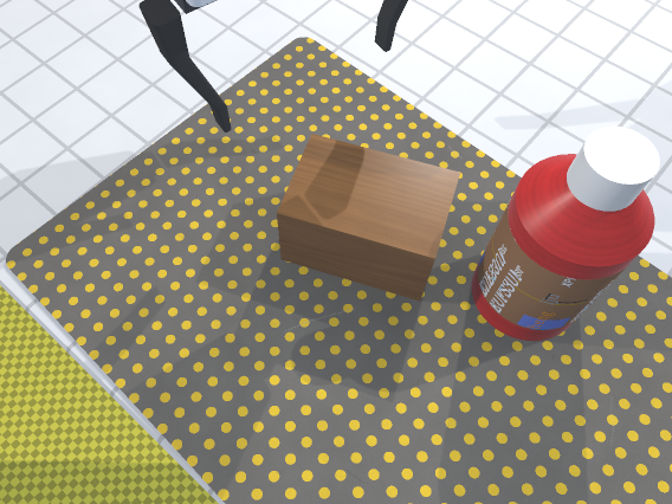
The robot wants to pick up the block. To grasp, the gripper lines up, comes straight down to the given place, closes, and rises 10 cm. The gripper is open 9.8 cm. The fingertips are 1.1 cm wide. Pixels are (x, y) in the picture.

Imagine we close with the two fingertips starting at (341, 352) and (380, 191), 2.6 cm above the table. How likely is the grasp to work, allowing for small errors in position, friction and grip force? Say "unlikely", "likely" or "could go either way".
unlikely
